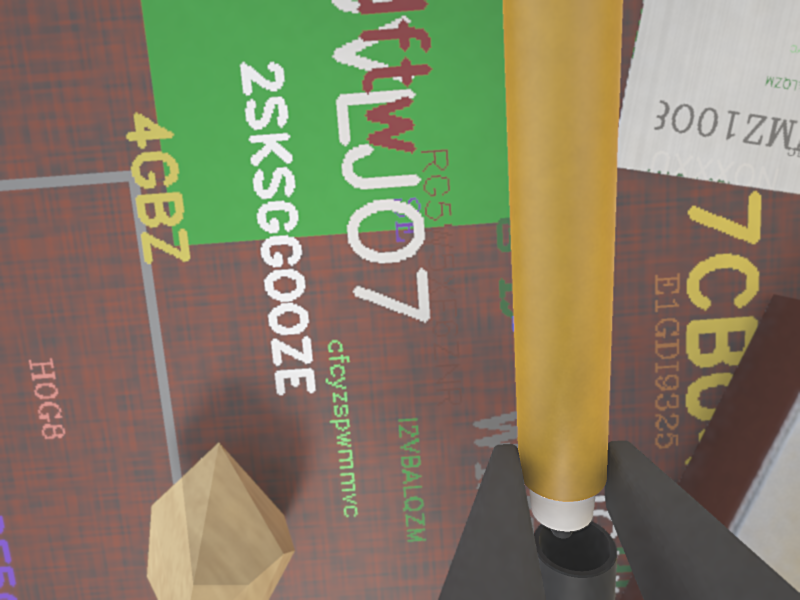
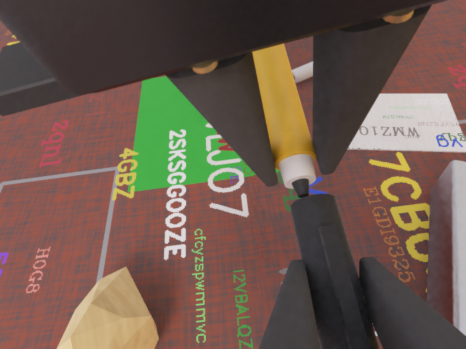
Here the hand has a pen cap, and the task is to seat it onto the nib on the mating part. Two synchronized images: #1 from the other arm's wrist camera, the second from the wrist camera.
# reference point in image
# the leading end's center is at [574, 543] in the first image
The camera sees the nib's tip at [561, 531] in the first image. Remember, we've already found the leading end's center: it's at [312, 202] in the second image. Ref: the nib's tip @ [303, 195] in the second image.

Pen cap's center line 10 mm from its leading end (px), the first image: [573, 581]
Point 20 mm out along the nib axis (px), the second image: [317, 251]
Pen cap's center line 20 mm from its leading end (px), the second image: [326, 259]
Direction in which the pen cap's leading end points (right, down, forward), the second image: [-0.13, -0.89, 0.43]
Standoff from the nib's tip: 3.0 mm
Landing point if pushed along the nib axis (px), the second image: [310, 194]
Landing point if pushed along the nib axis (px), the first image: [574, 531]
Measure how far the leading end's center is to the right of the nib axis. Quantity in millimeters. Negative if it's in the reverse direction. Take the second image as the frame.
2.3
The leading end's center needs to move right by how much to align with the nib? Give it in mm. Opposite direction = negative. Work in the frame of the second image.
-2.3
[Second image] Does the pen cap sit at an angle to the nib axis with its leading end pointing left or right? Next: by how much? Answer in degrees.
0°
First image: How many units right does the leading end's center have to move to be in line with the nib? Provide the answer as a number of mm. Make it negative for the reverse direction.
-2.3
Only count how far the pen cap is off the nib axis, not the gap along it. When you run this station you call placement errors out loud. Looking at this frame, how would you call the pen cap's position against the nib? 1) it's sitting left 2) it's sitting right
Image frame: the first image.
2
